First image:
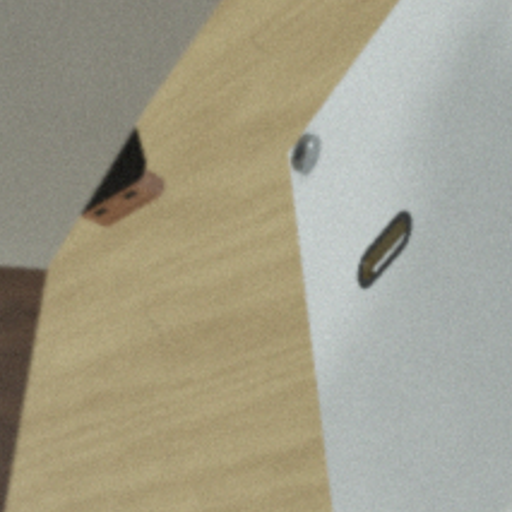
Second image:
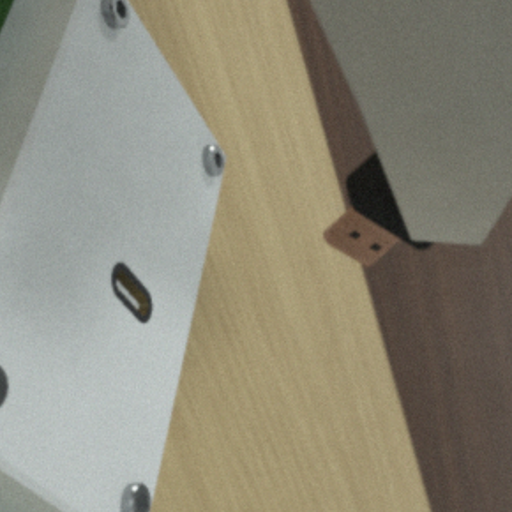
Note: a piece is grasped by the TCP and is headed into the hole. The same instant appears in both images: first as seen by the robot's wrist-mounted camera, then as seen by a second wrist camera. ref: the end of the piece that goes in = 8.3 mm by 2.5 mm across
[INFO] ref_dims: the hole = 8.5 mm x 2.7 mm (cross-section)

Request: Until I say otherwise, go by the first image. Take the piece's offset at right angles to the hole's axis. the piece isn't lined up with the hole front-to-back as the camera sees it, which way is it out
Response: forward, toward the camera
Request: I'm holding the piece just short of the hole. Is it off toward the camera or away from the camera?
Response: It's off toward the camera.
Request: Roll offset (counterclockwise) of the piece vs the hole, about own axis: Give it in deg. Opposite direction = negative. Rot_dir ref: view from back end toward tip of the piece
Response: -2.5
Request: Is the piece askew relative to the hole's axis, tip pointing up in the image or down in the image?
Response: down
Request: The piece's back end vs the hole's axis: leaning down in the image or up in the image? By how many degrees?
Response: up, 6.8°
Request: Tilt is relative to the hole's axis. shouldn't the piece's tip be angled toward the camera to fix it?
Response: yes
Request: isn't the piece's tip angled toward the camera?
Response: no
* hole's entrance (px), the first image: [384, 250]
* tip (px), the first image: [132, 202]
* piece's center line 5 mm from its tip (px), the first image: [102, 187]
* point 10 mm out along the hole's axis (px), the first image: [298, 226]
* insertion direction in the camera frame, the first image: [0.94, 0.25, 0.23]
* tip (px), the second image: [345, 250]
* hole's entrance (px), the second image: [132, 293]
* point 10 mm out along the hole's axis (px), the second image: [203, 285]
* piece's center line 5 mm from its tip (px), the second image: [373, 226]
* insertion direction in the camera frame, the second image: [-0.98, 0.11, 0.19]
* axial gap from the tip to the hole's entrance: 28.6 mm
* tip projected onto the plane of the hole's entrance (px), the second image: [137, 272]
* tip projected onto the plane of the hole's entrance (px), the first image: [388, 274]
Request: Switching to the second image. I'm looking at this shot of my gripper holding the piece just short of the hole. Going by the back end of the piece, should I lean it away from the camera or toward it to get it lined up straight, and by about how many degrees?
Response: Away from the camera, 13.3°
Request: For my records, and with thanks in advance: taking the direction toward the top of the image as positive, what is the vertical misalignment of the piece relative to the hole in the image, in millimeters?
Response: +2.6 mm
